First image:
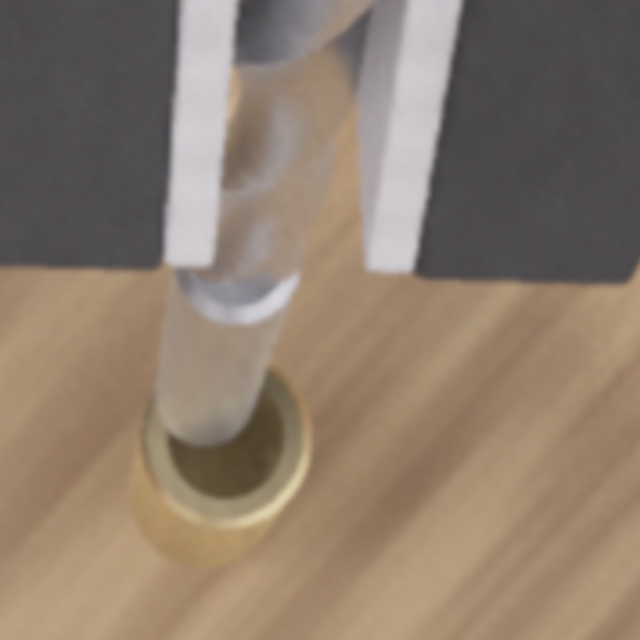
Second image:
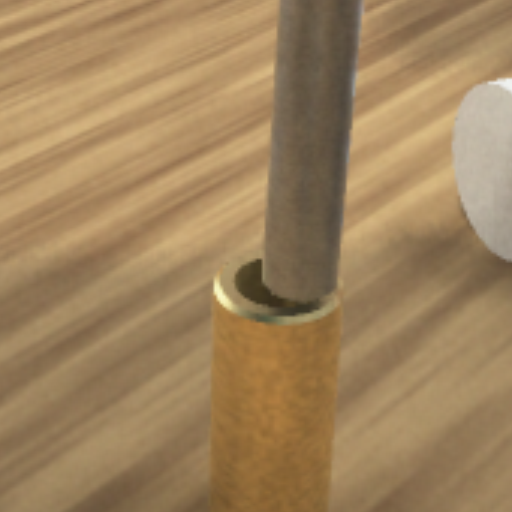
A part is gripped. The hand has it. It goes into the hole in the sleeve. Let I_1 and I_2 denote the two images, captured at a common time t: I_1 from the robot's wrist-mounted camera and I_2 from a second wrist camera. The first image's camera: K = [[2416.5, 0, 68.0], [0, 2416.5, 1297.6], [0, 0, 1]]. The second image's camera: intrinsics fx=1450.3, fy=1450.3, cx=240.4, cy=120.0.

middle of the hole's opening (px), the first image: (226, 438)
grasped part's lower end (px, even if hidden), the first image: (204, 396)
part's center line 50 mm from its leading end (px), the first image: (269, 119)
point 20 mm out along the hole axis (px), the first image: (256, 368)
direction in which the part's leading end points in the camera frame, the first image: [0.01, -0.18, 0.98]
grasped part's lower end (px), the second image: (299, 284)
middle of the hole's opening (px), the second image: (279, 281)
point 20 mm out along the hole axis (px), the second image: (291, 23)
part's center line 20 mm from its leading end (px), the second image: (319, 22)
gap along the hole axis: 1.1 mm
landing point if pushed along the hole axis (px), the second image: (298, 297)
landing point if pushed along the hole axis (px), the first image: (203, 399)
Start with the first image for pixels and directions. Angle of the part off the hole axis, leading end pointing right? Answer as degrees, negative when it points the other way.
1
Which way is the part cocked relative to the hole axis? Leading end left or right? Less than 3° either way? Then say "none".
none
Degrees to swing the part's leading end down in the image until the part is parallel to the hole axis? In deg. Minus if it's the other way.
0
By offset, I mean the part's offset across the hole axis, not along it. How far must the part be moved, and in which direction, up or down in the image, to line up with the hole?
2.0 mm down
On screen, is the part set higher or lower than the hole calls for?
higher
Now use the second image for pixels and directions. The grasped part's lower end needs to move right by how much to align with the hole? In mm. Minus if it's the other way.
-1.4
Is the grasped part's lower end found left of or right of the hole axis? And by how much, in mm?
right, 1.4 mm
